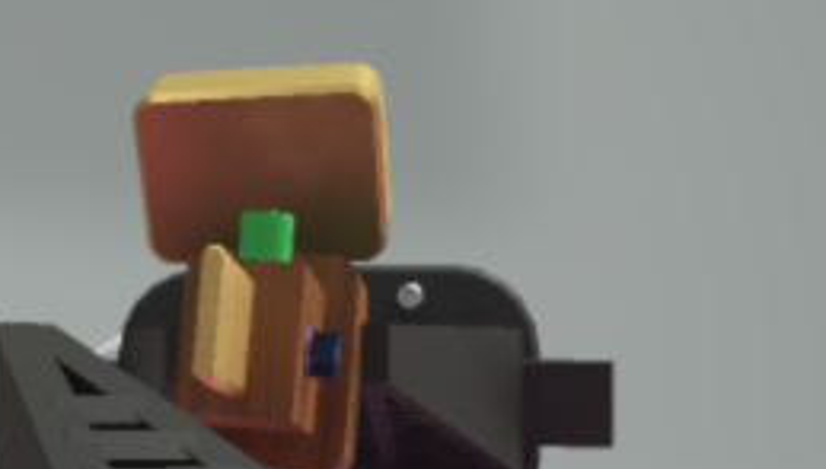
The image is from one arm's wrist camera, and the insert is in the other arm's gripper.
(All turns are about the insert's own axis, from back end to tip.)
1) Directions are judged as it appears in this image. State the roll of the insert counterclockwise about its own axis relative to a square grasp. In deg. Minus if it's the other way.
-5
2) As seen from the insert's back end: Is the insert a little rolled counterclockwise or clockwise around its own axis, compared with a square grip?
counterclockwise
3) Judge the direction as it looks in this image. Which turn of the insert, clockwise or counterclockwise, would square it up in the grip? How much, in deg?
counterclockwise, 5°
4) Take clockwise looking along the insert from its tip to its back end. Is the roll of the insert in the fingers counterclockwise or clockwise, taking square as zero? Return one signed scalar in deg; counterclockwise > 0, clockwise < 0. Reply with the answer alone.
-5
